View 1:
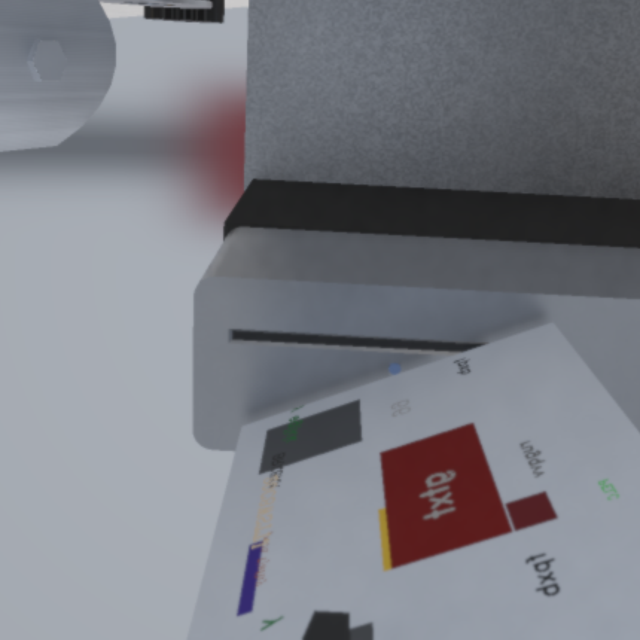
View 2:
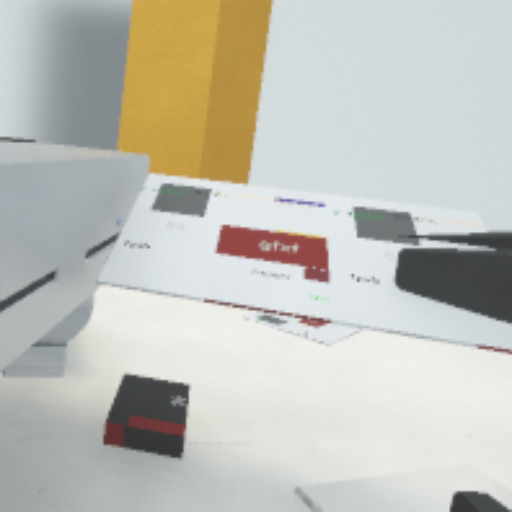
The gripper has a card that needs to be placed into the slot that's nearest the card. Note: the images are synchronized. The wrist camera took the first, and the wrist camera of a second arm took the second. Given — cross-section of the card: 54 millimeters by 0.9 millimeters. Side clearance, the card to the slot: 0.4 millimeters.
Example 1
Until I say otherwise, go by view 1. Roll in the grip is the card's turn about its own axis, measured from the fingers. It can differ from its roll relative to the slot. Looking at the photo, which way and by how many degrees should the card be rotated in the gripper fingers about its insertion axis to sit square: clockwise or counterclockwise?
clockwise, 23°

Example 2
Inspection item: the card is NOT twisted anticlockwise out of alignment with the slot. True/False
False

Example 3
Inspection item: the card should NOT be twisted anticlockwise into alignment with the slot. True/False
True

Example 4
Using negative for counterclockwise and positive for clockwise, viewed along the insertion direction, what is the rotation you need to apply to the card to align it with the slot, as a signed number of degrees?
+23°

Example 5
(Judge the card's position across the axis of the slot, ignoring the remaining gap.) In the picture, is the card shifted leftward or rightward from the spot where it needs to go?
It's shifted leftward.

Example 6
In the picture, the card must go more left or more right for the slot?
More right

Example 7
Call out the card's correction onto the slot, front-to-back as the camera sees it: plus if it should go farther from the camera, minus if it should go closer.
-4.7 mm

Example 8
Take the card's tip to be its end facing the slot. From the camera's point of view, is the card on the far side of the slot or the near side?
The far side
